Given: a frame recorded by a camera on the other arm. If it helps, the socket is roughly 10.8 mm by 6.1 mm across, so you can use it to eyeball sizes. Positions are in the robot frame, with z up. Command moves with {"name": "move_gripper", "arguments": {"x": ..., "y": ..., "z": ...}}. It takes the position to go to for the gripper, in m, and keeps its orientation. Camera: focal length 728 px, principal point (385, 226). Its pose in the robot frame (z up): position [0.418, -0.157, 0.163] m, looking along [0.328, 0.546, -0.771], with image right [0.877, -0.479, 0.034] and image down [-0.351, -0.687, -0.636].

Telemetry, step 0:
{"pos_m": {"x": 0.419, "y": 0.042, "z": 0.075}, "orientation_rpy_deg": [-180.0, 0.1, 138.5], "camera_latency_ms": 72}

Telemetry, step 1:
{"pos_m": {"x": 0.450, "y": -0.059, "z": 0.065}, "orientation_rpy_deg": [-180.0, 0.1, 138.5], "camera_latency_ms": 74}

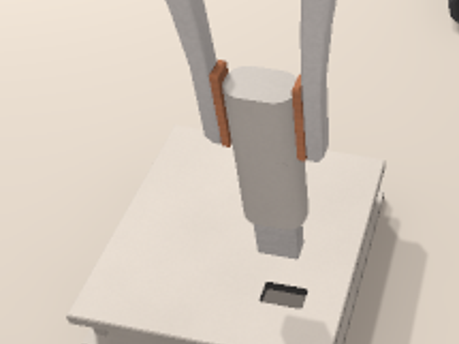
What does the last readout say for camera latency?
74 ms
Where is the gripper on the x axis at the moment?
0.450
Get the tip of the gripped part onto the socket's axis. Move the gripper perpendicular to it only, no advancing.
{"name": "move_gripper", "arguments": {"x": 0.449, "y": -0.060, "z": 0.065}}
